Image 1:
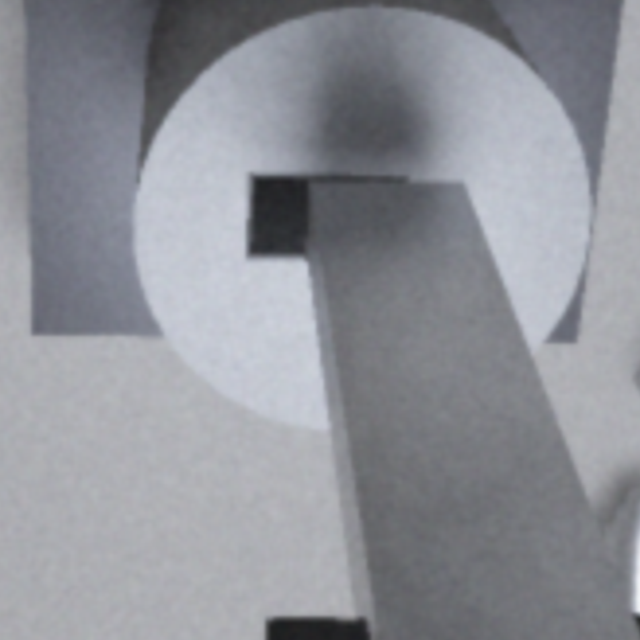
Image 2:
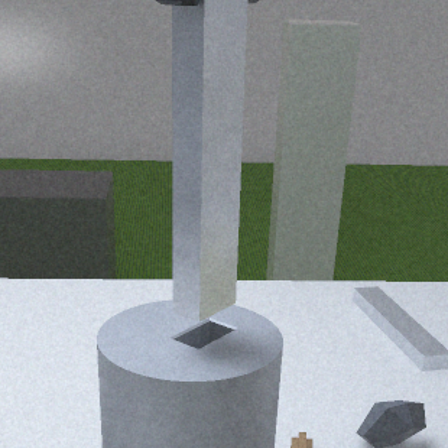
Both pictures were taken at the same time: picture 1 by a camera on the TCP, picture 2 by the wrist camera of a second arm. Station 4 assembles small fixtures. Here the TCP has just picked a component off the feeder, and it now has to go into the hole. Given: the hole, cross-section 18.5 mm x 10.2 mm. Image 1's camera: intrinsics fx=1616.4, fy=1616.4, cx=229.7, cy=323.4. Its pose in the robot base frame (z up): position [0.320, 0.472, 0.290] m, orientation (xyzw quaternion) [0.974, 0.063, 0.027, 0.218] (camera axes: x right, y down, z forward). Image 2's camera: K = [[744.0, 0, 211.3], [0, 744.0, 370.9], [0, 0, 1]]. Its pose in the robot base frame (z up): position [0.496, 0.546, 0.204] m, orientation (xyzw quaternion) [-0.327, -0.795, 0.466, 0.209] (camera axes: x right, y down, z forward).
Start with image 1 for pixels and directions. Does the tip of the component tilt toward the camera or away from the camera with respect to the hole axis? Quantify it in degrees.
toward, 1°
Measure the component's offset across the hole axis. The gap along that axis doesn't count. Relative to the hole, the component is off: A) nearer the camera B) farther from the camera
A
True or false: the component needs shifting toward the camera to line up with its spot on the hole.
False
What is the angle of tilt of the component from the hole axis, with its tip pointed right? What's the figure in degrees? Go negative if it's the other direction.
1
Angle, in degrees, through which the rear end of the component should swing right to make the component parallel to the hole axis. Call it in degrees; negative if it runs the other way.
1
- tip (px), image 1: (384, 220)
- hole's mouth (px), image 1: (326, 218)
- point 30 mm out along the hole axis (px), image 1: (348, 321)
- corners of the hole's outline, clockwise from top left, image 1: (253, 177), (404, 180), (398, 257), (250, 254)
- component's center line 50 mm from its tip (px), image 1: (440, 438)
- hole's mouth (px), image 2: (204, 332)
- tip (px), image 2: (204, 308)
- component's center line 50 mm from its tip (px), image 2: (208, 131)
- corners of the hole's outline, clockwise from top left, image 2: (172, 337), (210, 319), (235, 328), (198, 348)
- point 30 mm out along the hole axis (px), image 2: (206, 239)
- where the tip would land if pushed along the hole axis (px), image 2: (204, 343)
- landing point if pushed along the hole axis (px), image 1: (374, 185)
